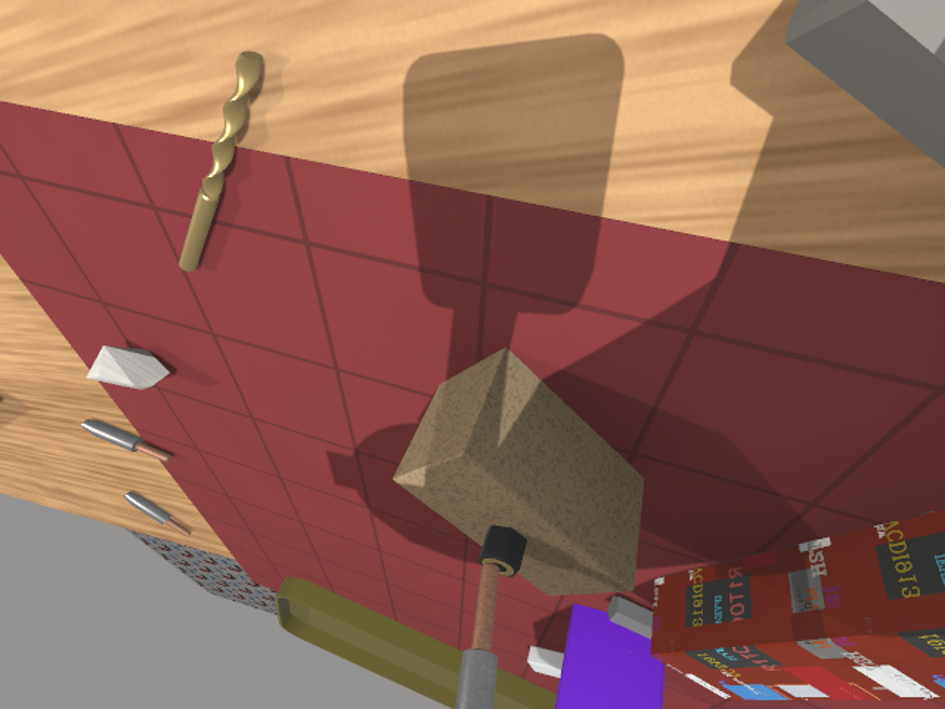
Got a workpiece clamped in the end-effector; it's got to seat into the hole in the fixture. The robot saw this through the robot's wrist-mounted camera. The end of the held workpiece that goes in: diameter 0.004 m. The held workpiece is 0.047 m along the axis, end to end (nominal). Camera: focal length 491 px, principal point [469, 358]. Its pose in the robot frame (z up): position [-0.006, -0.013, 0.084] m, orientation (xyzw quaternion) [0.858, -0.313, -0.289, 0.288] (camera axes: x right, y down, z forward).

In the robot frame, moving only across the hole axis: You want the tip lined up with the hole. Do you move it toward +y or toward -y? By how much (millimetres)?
-y, 2 mm

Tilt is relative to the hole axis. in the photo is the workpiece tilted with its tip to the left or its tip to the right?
left

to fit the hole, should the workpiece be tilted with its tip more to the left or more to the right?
right

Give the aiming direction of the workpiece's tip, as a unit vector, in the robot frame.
[-0.10, 0.14, -0.98]

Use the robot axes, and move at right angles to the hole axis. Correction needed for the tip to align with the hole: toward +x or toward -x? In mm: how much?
0 mm

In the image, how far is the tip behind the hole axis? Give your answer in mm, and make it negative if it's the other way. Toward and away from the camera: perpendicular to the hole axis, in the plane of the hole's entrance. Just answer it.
-1

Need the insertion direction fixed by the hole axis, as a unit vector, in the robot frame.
[0.00, 0.00, -1.00]

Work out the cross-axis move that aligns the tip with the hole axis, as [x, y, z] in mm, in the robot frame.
[0.4, -1.6, 0.0]

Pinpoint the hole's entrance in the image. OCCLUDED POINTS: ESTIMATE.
[497, 567]

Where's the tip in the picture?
[491, 565]

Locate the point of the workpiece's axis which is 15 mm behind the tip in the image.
[482, 638]

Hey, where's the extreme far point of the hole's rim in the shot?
[496, 570]

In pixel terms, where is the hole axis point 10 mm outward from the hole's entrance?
[484, 611]

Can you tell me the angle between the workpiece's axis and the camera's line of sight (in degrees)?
69 degrees

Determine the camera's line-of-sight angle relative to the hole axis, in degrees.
69 degrees

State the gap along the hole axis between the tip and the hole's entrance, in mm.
0 mm

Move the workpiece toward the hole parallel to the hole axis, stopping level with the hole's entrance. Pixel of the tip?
[491, 563]

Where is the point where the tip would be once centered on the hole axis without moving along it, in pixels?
[497, 568]

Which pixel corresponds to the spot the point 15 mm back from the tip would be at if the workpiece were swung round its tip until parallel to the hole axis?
[470, 634]
